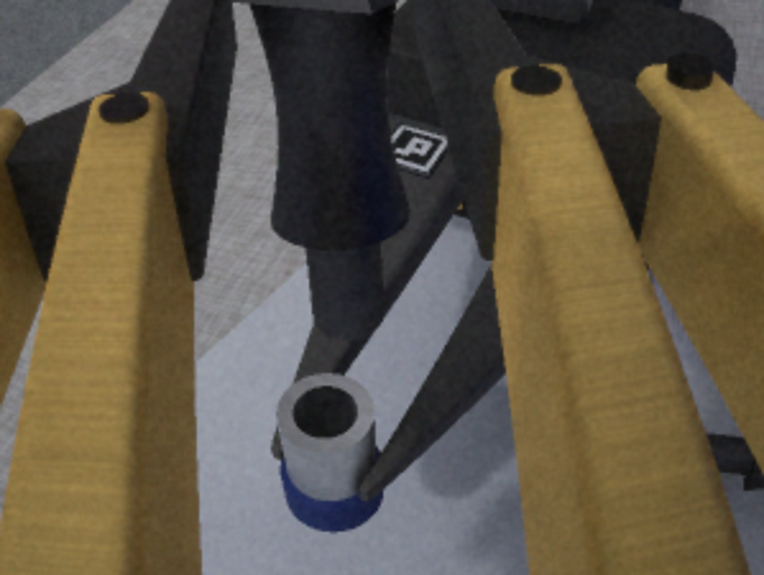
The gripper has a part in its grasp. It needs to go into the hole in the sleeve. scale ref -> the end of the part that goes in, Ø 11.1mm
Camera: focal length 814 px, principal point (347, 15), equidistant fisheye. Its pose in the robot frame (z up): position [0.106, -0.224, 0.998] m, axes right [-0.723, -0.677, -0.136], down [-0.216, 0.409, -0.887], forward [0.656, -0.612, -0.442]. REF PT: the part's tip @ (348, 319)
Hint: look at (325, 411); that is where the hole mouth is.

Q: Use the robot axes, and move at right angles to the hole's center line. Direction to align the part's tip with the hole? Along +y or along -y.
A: +y
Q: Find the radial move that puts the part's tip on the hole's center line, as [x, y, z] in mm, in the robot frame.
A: [5.8, 1.8, 0.6]
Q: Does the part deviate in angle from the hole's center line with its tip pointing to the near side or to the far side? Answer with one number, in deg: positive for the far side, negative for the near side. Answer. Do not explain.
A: -14
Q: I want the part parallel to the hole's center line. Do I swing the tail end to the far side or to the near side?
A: near side
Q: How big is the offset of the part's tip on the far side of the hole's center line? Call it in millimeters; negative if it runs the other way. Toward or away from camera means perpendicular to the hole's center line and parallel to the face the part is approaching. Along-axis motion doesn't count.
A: -3.1
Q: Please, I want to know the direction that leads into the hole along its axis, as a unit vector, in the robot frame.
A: [0.10, 0.03, -0.99]
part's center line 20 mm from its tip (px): (339, 207)
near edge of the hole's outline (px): (327, 438)
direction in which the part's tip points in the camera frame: [0.07, 0.97, 0.25]
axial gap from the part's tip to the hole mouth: 30.8 mm
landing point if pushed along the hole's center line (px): (355, 423)
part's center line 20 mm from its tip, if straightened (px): (343, 228)
